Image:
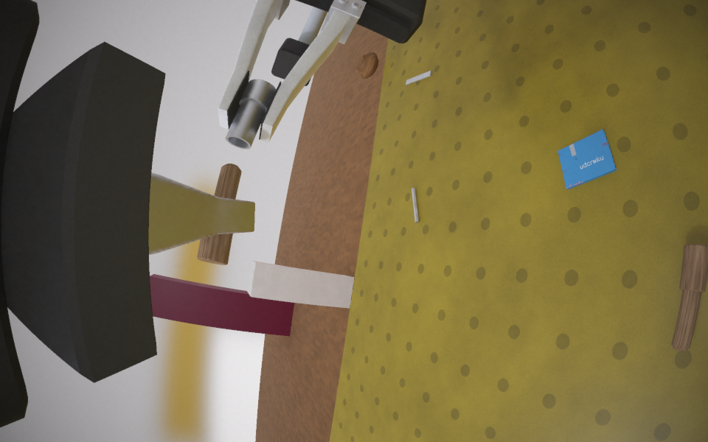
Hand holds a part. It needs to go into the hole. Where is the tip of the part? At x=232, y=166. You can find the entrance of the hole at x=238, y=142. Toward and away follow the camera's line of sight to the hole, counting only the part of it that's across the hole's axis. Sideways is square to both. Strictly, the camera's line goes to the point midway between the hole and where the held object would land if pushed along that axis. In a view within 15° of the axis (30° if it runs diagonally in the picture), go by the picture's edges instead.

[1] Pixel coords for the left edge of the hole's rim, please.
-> x=228, y=138

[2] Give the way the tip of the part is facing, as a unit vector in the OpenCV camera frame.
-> [0.09, -0.96, 0.28]

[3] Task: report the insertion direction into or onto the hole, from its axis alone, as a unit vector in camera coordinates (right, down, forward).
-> [0.25, -0.94, 0.24]

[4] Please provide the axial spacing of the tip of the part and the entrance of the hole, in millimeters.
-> 10.3

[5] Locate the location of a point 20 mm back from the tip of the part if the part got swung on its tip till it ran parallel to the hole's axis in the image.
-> x=216, y=209

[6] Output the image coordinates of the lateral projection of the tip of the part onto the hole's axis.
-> x=229, y=163

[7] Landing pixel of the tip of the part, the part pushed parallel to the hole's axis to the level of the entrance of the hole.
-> x=240, y=145

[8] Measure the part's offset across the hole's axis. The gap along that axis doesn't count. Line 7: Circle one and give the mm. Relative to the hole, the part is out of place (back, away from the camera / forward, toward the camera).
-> Back, away from the camera, 2.6 mm

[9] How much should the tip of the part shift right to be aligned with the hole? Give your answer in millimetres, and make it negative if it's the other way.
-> -1.7

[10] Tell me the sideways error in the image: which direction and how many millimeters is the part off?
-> Right, 1.7 mm

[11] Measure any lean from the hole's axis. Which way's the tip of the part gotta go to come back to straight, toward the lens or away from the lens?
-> Toward

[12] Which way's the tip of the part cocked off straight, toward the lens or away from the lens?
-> Away

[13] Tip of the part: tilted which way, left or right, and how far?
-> 7° to the left

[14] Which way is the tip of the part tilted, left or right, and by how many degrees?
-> Left, 7 degrees
